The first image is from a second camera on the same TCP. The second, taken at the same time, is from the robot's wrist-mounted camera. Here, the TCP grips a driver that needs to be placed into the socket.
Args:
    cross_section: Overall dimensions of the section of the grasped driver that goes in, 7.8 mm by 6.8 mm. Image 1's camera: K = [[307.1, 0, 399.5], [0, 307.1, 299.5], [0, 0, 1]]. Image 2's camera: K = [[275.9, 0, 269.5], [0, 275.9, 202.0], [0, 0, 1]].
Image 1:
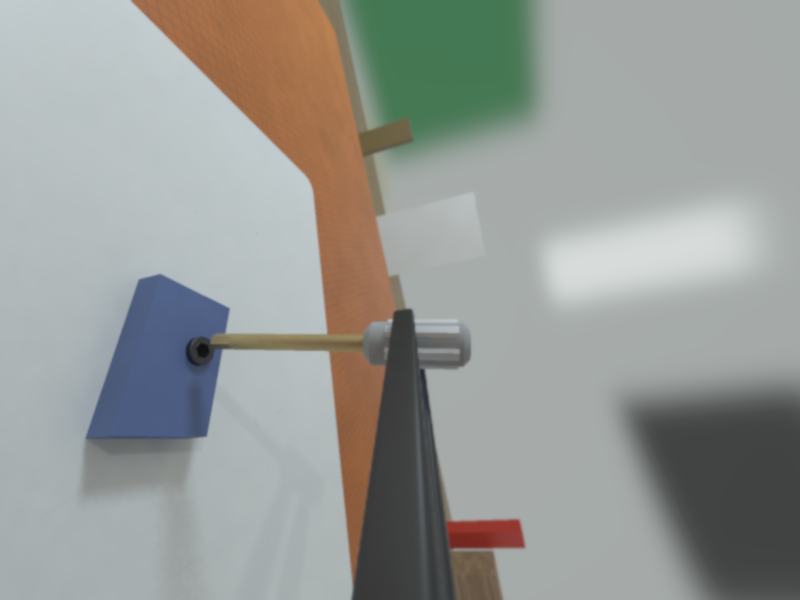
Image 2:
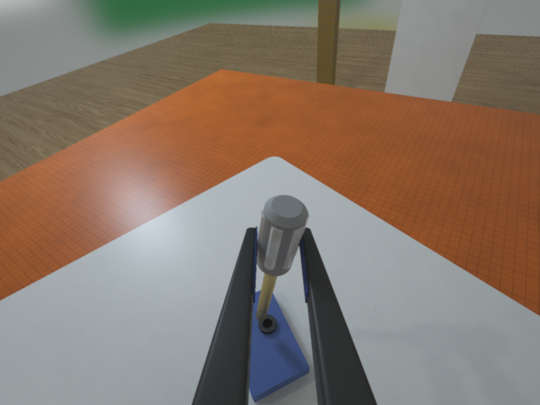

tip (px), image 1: (215, 341)
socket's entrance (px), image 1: (203, 350)
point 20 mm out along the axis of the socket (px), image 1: (237, 344)
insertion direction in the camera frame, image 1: [-0.96, 0.19, 0.22]
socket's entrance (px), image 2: (267, 323)
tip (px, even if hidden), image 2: (260, 316)
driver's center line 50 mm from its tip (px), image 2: (268, 284)
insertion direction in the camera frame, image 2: [0.09, 0.72, 0.68]
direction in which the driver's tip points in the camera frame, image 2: [-0.12, 0.69, 0.71]
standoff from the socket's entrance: 9.8 mm
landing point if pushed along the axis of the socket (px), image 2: (262, 322)
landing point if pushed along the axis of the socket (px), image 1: (198, 344)
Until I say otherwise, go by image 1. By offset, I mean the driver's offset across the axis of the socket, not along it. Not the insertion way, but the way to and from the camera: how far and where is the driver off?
2.0 mm too close to the camera
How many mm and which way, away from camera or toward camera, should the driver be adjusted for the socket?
2.0 mm away from the camera.
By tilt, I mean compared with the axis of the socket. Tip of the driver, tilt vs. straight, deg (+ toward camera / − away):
6.2°
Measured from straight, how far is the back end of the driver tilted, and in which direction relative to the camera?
6.2°, away from the camera
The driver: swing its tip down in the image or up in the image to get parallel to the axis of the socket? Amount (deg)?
down, 10.5°
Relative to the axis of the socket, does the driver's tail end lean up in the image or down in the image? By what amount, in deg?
down, 10.5°
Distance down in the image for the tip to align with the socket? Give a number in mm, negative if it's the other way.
3.4
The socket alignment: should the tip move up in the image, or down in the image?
down
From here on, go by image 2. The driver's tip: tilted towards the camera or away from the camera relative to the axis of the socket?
away
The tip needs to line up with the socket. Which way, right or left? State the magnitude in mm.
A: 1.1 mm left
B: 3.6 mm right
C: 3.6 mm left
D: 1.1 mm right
B
